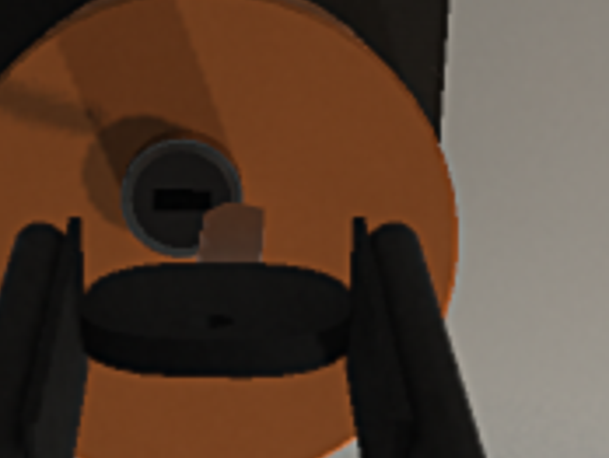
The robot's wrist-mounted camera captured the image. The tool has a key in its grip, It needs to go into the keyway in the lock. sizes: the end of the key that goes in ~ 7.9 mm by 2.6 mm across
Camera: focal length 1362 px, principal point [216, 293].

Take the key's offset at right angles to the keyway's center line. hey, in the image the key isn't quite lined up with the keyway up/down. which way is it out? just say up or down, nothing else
up
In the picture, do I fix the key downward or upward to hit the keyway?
Fix it downward in the picture.
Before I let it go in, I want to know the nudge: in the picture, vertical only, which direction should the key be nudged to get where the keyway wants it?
Down
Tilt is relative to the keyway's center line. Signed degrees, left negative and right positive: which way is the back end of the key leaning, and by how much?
-2.9°
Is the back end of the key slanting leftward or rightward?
It slants leftward.
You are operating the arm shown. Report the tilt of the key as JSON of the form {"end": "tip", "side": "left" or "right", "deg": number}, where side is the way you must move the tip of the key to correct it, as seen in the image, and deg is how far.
{"end": "tip", "side": "left", "deg": 2.9}
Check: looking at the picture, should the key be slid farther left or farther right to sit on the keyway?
Farther left
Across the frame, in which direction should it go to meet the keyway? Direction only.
left
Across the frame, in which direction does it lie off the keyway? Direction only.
right
